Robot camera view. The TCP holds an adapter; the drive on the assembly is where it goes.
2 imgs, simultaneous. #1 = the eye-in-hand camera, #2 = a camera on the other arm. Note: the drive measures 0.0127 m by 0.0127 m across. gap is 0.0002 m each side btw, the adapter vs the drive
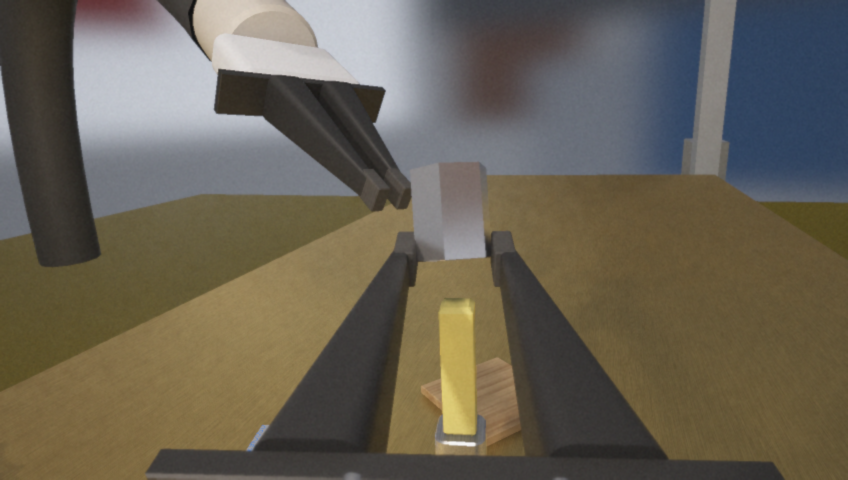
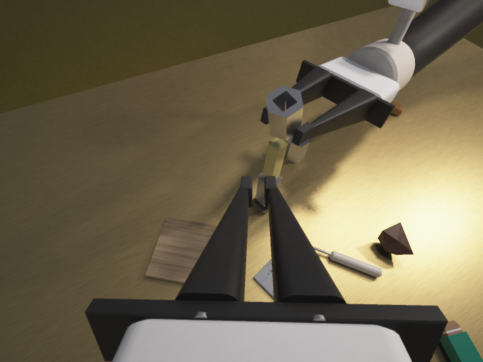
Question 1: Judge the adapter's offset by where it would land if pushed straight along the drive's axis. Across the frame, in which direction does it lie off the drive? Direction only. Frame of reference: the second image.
right

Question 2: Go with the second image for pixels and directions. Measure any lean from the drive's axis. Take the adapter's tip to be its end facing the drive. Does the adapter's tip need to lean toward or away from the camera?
It needs to lean toward the camera.

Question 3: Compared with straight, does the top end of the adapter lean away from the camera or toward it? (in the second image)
toward

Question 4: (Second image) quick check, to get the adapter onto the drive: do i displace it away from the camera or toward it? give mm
toward the camera, 2.2 mm

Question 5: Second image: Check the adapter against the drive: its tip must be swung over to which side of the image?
Left

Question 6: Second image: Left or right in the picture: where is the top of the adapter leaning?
Left

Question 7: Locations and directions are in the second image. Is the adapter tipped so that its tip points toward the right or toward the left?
Its tip points toward the right.

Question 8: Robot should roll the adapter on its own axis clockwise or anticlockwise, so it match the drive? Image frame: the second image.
anticlockwise
